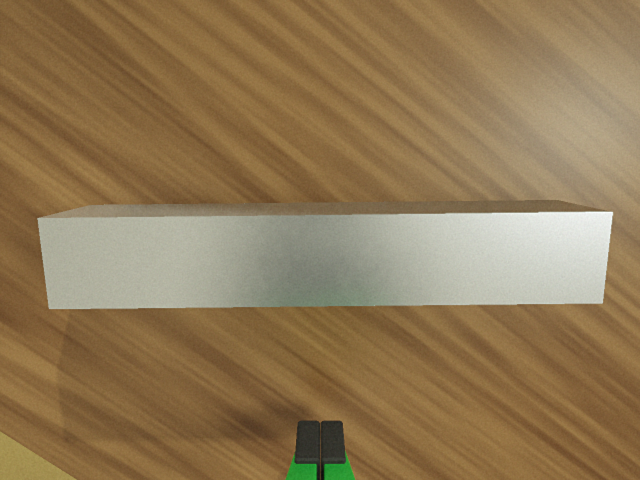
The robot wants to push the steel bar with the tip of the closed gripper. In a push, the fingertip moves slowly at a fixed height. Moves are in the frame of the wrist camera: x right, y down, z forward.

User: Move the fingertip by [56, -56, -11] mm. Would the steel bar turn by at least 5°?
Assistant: Yes

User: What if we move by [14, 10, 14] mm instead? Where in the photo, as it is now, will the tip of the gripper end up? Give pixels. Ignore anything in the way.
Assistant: [363, 447]

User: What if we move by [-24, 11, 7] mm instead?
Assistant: [240, 459]
